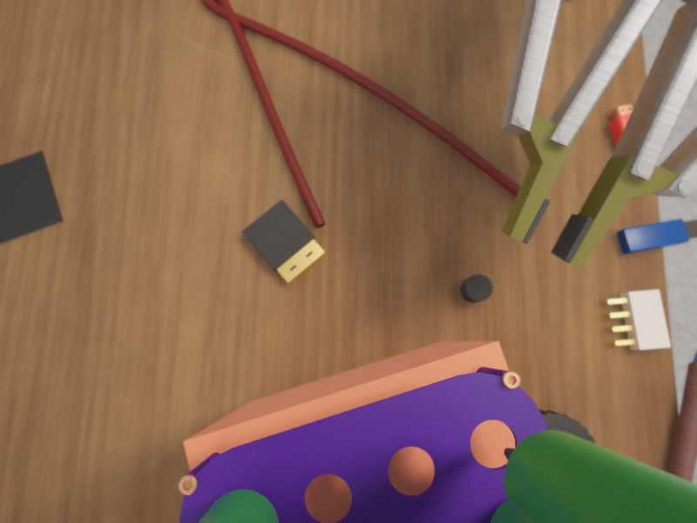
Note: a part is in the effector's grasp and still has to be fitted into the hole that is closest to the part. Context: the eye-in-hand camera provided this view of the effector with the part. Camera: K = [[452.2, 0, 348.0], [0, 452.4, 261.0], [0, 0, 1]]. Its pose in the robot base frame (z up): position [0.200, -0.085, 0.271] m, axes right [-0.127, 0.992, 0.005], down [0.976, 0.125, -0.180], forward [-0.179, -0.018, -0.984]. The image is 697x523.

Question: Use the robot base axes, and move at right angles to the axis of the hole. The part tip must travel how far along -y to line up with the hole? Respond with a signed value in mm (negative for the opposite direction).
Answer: 0.1
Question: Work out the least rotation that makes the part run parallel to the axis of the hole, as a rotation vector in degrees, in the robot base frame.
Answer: [0, 0, 0]
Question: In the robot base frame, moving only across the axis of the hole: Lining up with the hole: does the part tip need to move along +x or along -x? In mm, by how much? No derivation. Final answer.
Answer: 0.4 mm +x
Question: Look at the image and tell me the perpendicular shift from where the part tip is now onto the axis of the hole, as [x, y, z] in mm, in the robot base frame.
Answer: [0.4, -0.1, 0.0]
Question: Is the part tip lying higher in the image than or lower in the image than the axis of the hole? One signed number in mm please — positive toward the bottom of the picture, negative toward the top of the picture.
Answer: -0.3
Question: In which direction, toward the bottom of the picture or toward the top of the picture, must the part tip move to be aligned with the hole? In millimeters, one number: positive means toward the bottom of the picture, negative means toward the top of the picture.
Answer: 0.3
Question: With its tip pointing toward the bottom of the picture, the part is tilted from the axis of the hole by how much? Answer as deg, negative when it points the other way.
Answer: 0
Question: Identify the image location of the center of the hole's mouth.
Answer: (493, 444)
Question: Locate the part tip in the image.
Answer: (508, 452)
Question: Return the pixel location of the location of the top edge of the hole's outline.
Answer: (492, 419)
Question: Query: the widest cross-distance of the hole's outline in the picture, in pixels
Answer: 50
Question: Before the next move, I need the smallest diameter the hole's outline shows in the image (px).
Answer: 46
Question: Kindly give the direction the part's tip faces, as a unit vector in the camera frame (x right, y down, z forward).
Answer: [0.00, 0.18, 0.98]
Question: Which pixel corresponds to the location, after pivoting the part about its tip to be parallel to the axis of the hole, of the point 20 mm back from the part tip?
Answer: (540, 474)
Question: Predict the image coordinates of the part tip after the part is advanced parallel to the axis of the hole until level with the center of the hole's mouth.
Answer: (494, 443)
